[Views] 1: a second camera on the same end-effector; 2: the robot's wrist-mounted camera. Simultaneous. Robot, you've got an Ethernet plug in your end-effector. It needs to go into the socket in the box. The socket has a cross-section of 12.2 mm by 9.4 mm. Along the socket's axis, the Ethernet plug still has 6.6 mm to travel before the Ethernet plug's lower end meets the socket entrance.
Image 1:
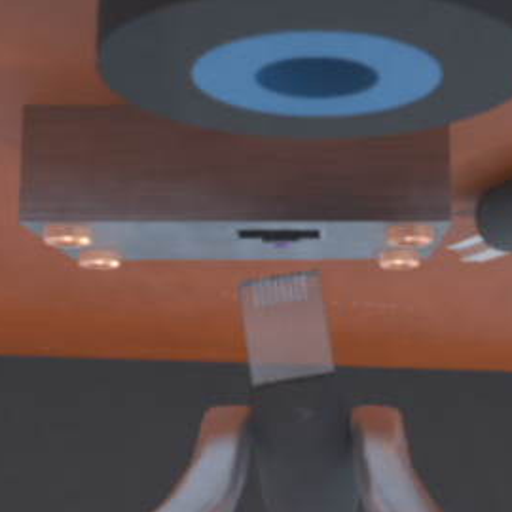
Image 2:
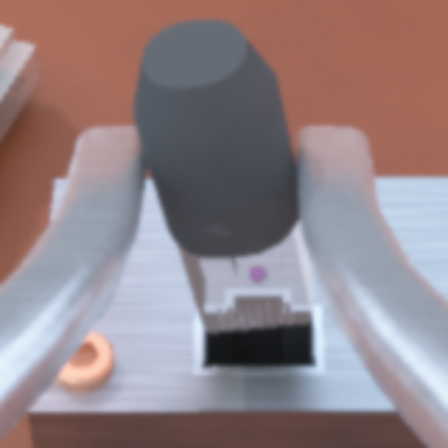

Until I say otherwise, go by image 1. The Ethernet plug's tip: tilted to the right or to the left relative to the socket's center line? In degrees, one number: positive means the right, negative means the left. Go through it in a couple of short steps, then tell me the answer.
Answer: Tip at [278, 278]
30 mm back along its center line: [311, 485]
If it were straight, that would be at [276, 488]
The difference has a component of 34.4 px to the right
At about 7.08 px/mm, that's 34.4 / 7.08 = 4.9 mm
Its back end leans asin(4.9 / 30) = 9° that way, so its tip points to the left
Answer: -9
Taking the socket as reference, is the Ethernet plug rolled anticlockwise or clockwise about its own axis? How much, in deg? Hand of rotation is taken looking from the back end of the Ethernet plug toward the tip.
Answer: 1° clockwise
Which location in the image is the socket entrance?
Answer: [278, 234]
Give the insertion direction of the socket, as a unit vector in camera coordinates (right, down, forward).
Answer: [0.00, -0.99, 0.14]
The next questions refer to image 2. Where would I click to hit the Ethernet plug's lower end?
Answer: [259, 302]
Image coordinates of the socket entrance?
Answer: [258, 339]
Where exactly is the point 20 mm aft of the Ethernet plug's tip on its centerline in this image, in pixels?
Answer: [226, 178]
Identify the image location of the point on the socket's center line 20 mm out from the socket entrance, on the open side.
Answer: [259, 219]
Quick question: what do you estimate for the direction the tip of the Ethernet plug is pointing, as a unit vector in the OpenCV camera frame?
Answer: [0.16, 0.75, 0.64]
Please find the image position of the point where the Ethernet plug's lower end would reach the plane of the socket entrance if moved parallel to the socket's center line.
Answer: [259, 339]
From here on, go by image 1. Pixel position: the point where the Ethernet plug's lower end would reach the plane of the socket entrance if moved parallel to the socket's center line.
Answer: [278, 233]
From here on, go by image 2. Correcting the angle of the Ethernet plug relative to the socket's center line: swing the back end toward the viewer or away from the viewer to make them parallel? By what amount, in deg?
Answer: 0°
